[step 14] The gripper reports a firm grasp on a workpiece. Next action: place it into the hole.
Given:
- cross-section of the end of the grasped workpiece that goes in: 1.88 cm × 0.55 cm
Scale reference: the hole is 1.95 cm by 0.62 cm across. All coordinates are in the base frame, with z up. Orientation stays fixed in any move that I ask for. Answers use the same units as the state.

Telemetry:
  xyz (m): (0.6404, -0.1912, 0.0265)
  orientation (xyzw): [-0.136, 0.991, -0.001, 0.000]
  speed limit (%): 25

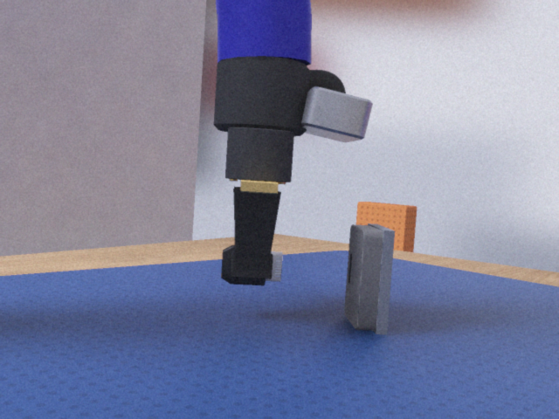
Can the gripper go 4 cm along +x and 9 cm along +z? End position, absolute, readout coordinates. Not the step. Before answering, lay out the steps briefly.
Now at (0.6404, -0.1912, 0.0265)
Move by (0.0400, 0.0000, 0.0900)
x: 0.6404 + 0.0400 = 0.6804
y: -0.1912 + 0.0000 = -0.1912
z: 0.0265 + 0.0900 = 0.1165
=> (0.6804, -0.1912, 0.1165)
